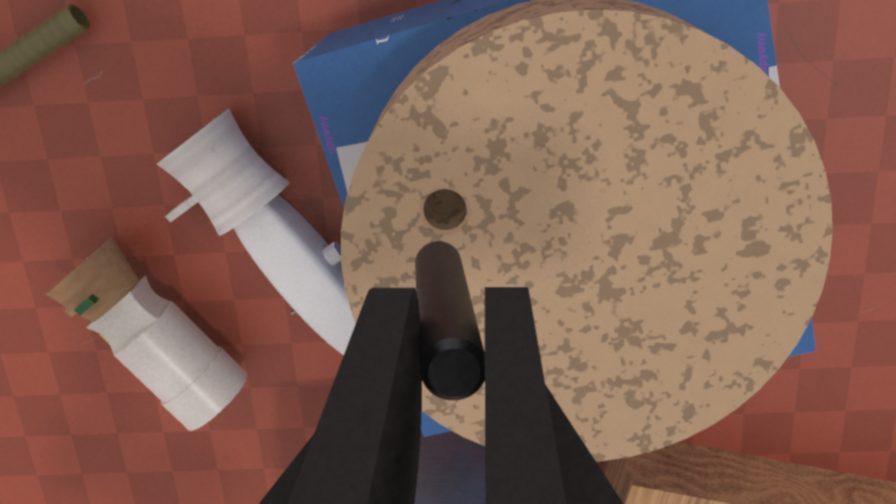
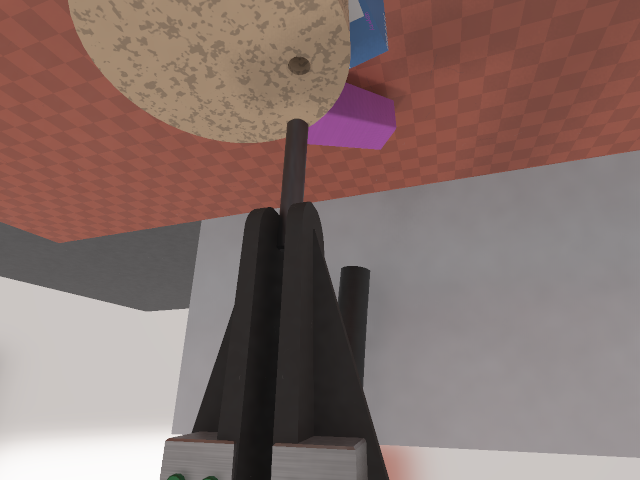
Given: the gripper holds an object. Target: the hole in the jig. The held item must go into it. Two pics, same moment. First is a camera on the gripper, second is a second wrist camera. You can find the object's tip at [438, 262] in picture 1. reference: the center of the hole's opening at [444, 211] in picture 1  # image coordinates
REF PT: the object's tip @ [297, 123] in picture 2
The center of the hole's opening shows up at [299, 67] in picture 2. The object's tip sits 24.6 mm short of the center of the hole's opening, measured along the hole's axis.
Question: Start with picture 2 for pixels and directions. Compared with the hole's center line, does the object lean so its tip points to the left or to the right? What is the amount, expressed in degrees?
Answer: Right, 2.3 degrees

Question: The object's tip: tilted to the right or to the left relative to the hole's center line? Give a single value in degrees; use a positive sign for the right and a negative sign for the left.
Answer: 2.3

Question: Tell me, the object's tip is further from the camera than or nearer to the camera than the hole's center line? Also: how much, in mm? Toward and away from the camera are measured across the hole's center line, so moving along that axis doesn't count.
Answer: Further, 0.4 mm

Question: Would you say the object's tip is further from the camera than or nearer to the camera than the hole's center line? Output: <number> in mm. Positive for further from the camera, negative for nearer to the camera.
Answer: 0.4

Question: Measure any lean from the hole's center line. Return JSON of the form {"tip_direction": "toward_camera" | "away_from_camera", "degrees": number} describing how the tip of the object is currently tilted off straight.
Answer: {"tip_direction": "toward_camera", "degrees": 8.8}

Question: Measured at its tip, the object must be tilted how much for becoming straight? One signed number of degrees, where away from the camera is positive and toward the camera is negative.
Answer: +8.8°
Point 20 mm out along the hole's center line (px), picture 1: [439, 253]
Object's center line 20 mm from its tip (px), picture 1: [444, 302]
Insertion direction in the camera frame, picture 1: [0.04, -0.38, 0.92]
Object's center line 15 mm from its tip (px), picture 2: [294, 164]
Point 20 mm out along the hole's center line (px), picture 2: [297, 111]
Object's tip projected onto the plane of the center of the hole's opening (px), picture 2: [299, 68]
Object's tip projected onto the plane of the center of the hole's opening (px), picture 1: [444, 209]
